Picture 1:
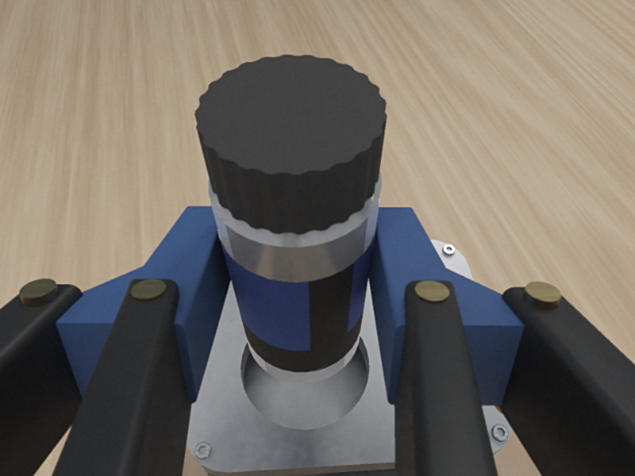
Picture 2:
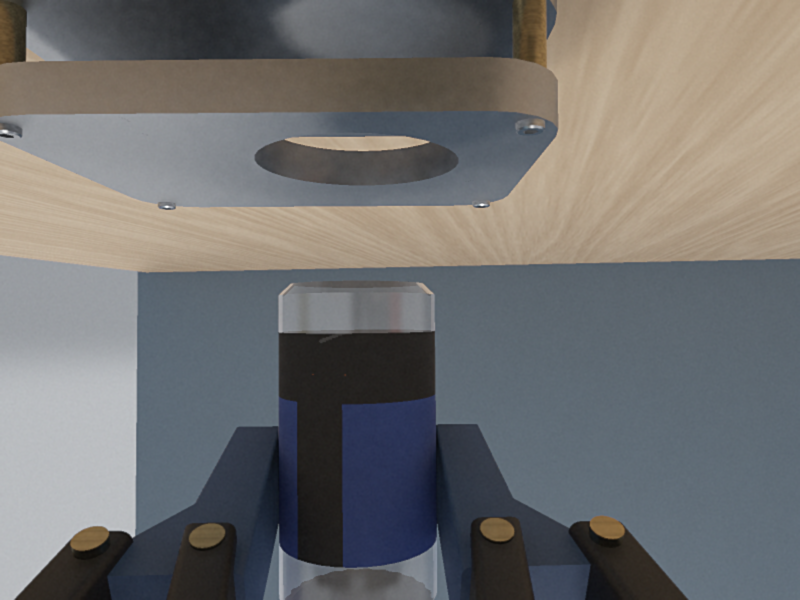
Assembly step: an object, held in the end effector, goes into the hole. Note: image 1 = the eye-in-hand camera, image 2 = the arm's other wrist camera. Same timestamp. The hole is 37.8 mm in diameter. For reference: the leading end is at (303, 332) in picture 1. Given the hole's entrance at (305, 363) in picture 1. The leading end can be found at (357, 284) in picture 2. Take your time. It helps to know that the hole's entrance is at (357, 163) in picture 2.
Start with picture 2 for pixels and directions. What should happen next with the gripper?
It's lined up and straight, so guide it straight in.
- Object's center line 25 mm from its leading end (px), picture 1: (300, 278)
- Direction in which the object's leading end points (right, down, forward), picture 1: [0.00, 0.61, 0.79]
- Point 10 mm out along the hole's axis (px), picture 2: (357, 216)
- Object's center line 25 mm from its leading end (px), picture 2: (358, 421)
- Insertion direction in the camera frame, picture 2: [0.00, -1.00, 0.03]
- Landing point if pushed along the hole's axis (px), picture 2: (357, 161)
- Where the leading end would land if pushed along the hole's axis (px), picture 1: (305, 367)
